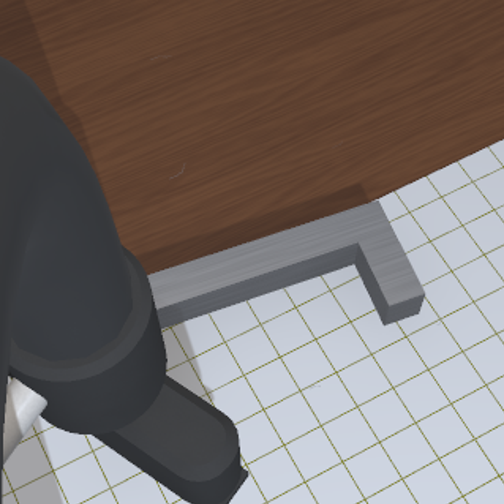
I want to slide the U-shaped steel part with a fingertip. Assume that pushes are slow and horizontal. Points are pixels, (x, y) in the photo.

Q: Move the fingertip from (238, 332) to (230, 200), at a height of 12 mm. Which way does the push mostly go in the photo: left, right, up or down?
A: up

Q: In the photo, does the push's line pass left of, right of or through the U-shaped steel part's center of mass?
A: Left of it

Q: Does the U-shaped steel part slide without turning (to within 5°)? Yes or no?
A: No
